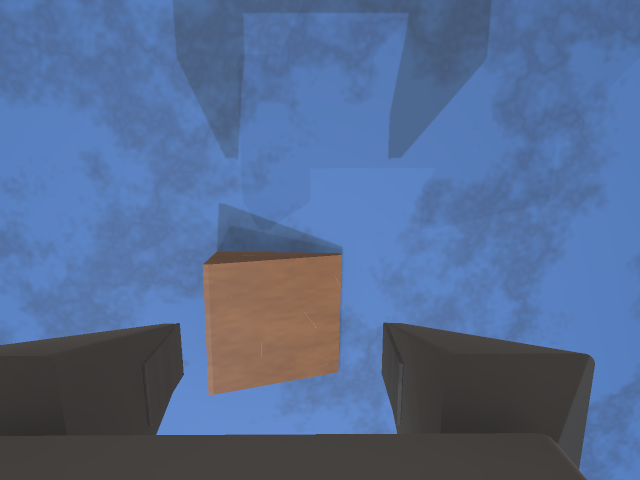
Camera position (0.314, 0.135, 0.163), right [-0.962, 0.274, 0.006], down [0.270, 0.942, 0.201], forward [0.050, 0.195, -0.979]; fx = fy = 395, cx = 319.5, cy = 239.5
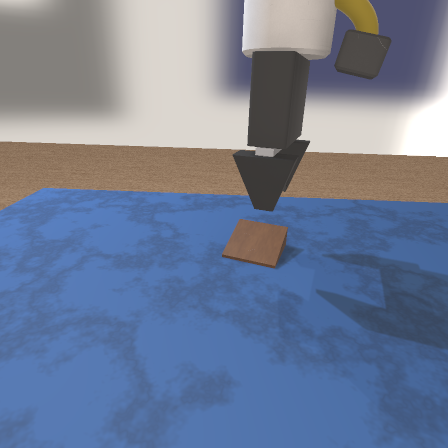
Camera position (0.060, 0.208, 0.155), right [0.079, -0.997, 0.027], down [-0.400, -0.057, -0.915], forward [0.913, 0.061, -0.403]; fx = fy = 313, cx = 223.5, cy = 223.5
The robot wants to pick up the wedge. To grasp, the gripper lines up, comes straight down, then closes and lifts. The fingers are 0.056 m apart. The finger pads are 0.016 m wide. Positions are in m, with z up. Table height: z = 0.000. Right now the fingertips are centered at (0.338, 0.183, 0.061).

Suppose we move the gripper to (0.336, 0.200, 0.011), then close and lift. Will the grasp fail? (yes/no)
yes
